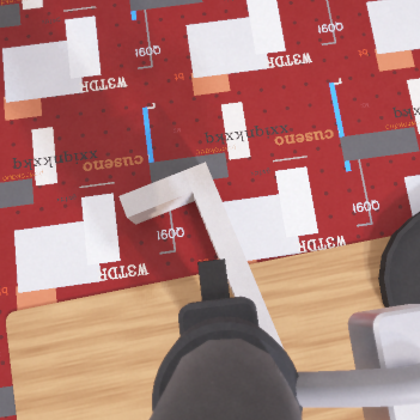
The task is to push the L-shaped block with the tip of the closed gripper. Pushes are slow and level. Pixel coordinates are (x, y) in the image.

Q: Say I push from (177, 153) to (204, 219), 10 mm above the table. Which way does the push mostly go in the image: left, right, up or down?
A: down

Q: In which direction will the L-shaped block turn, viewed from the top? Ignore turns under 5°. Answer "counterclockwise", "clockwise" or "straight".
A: straight
